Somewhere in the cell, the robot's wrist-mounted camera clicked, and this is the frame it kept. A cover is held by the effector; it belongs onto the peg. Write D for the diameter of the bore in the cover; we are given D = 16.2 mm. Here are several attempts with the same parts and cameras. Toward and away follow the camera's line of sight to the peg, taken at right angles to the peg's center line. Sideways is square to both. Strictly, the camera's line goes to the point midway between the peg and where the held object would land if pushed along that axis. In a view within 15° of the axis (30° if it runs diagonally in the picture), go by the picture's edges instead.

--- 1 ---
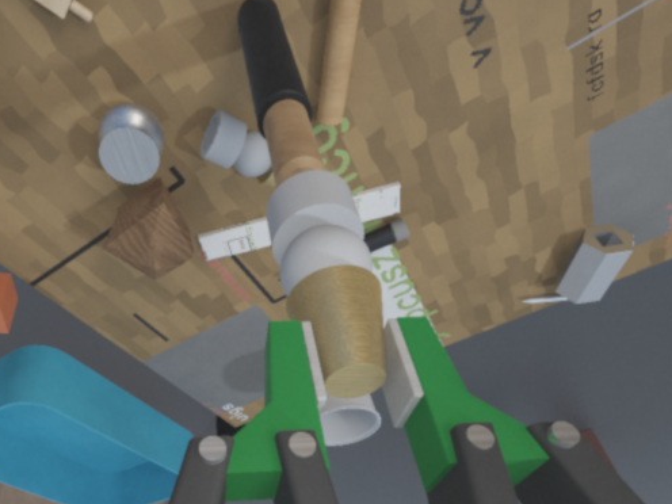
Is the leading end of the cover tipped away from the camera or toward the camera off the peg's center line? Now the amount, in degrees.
0.0 deg
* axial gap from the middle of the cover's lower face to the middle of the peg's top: 12 mm

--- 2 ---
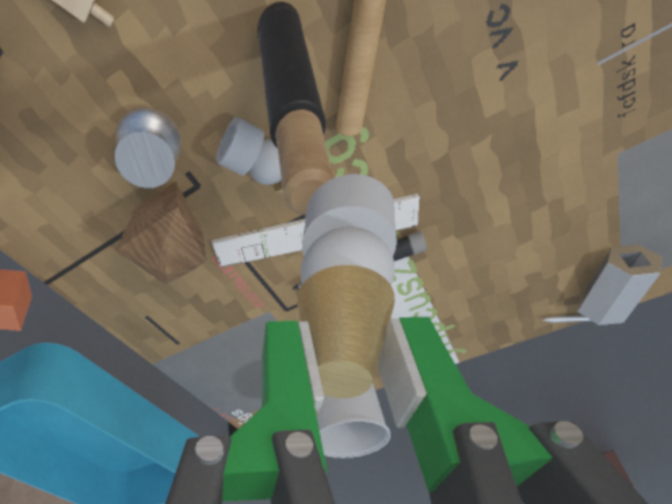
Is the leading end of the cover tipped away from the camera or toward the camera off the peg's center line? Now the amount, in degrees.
away, 4.6 deg
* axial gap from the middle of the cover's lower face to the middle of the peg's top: 7 mm

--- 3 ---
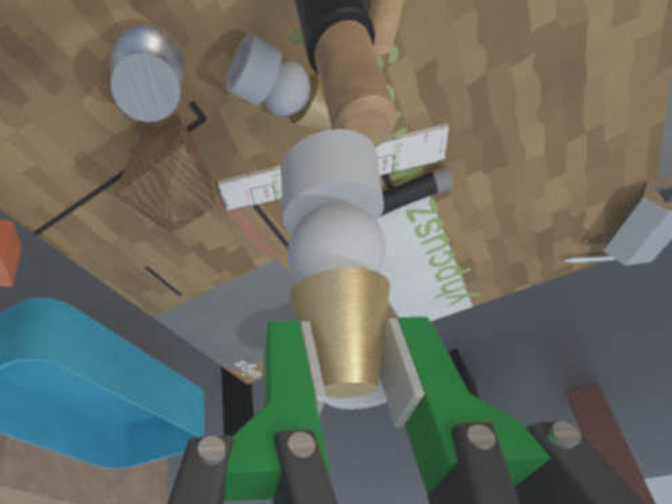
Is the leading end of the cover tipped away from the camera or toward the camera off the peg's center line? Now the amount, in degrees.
toward, 9.6 deg
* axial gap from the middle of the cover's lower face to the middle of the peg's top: 2 mm

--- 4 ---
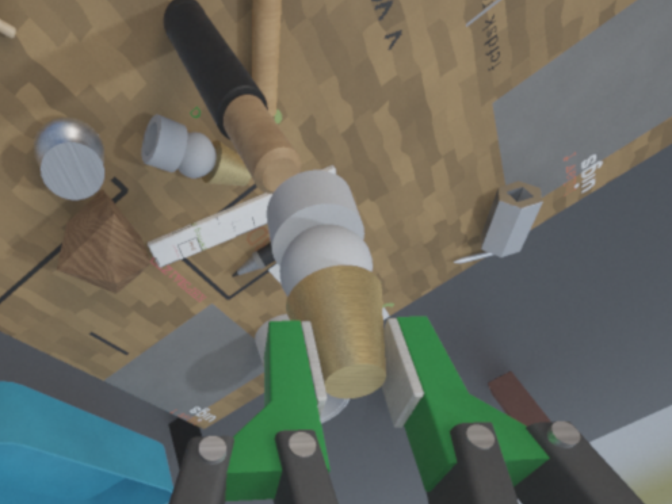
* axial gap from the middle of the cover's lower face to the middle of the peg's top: 18 mm

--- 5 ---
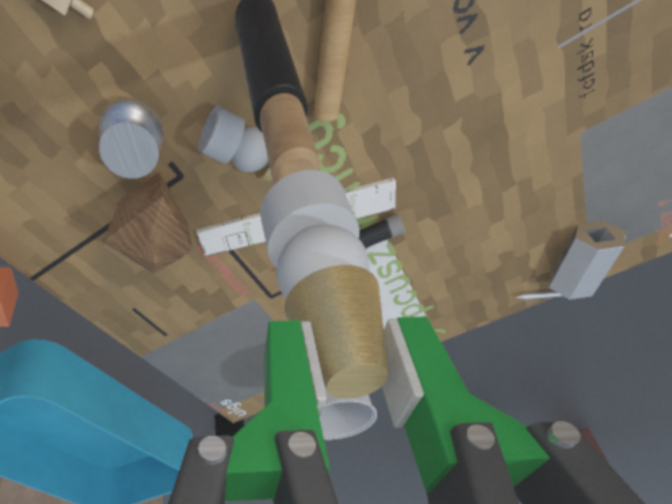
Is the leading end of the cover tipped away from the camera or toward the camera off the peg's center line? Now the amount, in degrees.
toward, 0.9 deg
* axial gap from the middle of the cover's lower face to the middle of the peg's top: 18 mm

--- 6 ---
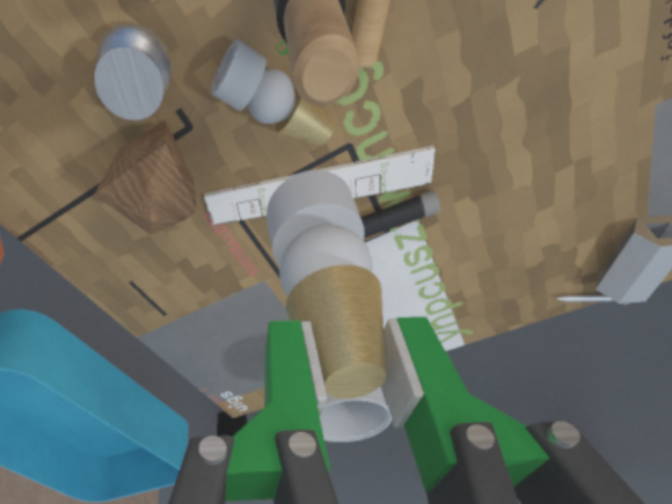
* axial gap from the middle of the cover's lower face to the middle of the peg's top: 3 mm

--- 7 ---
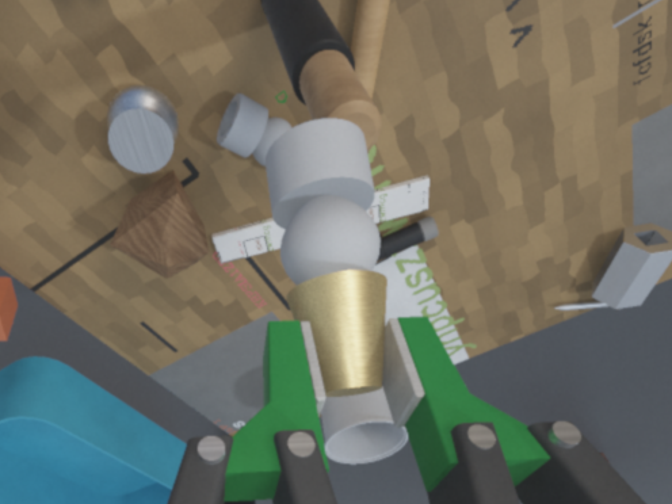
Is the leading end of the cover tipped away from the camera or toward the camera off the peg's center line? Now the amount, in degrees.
toward, 24.8 deg
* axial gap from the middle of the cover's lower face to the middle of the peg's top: 5 mm

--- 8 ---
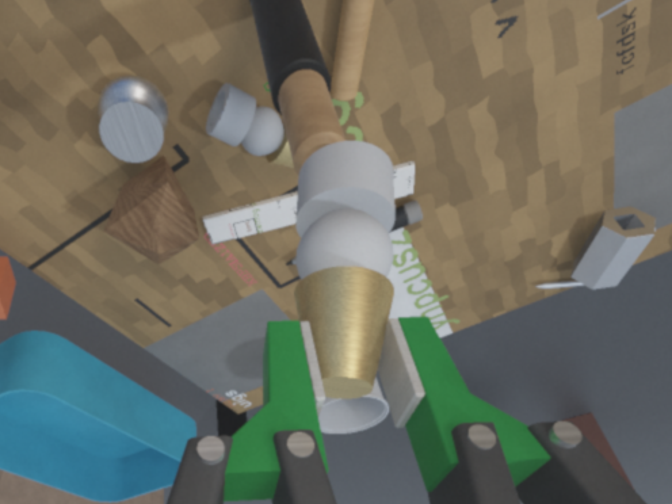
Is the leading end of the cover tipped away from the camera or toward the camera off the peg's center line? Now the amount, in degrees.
toward, 5.9 deg
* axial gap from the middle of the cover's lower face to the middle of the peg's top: 8 mm
